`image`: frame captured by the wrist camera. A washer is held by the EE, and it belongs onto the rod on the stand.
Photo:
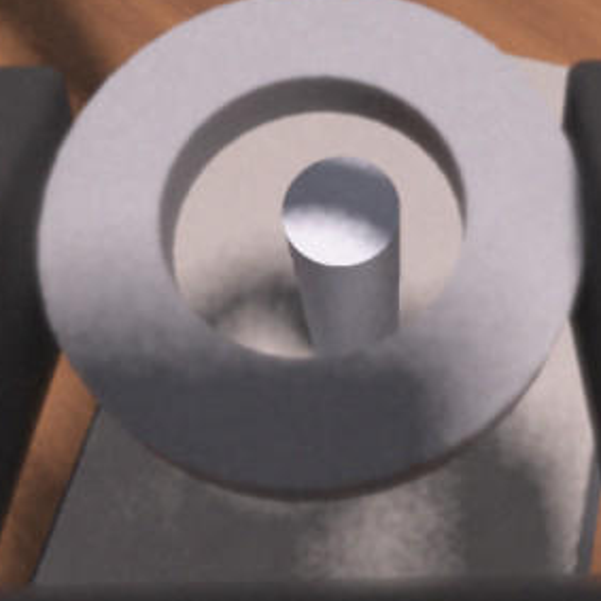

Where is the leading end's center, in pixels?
(319, 237)

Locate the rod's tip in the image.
(341, 209)

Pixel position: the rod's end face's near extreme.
(349, 265)

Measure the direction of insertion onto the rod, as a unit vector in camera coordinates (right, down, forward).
[-0.01, 0.47, 0.88]

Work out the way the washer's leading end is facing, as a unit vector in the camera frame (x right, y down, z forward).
[-0.01, 0.48, 0.88]

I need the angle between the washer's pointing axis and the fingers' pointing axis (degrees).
64

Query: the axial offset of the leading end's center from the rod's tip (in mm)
23.2

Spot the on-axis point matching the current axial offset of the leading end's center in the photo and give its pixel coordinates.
(326, 78)

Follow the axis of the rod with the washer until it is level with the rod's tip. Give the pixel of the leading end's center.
(336, 339)

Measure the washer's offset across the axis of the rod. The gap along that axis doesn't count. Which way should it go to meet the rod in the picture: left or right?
Right

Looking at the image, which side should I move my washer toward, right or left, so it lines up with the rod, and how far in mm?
Right, 2.0 mm

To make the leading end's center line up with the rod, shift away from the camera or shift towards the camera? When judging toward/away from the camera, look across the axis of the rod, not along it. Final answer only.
away
